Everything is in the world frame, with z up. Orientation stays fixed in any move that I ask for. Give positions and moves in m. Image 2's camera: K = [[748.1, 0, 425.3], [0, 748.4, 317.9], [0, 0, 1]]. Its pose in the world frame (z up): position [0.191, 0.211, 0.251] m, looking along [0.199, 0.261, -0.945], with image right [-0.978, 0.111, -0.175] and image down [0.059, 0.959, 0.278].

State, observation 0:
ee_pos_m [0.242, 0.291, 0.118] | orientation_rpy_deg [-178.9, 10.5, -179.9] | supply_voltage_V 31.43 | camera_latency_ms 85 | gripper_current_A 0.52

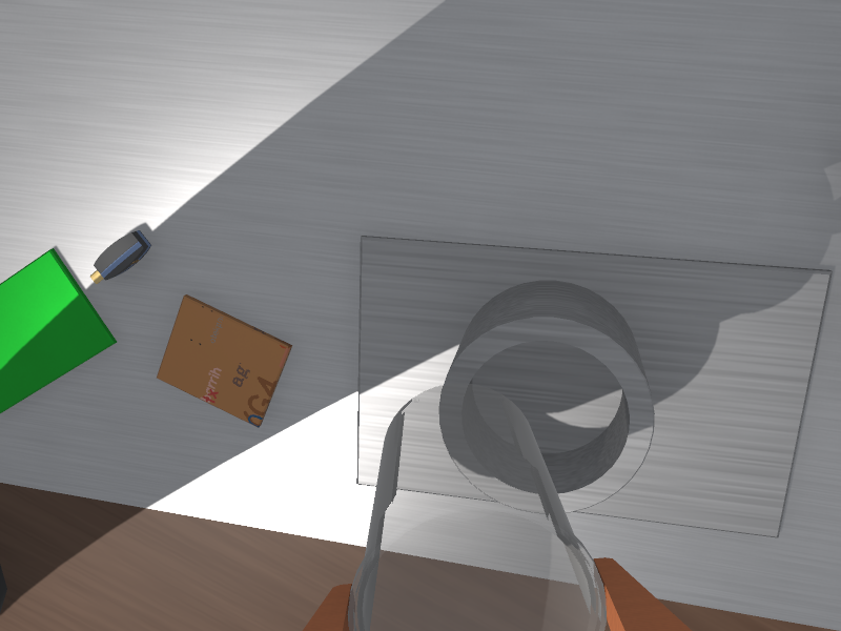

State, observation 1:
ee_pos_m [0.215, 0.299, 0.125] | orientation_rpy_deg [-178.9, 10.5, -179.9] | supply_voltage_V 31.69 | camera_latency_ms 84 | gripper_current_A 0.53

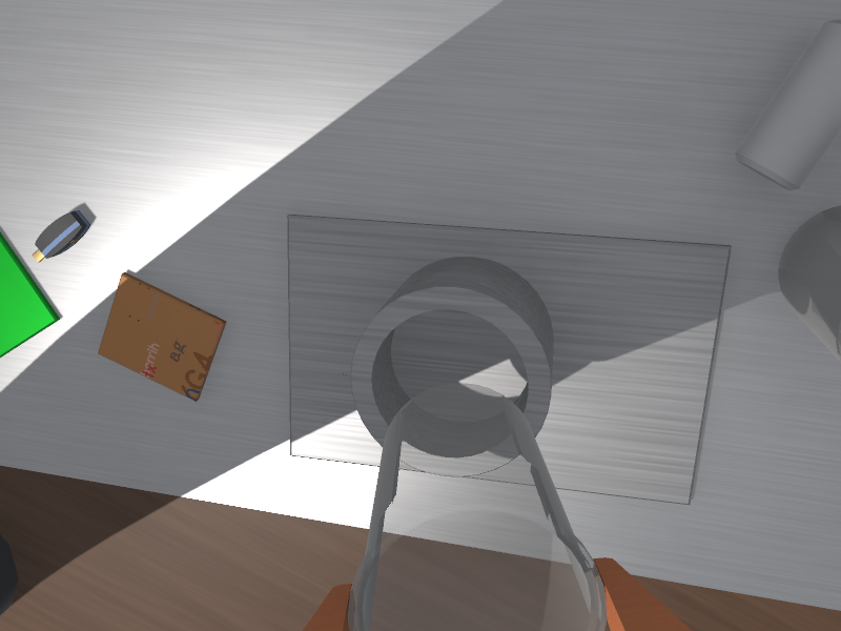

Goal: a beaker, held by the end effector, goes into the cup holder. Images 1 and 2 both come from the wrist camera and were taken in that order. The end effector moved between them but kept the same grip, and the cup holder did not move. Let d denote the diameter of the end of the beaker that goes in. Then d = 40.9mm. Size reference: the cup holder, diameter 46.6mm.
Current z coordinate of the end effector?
0.125
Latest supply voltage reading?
31.69 V
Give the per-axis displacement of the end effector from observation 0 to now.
[-0.027, 0.008, 0.007]
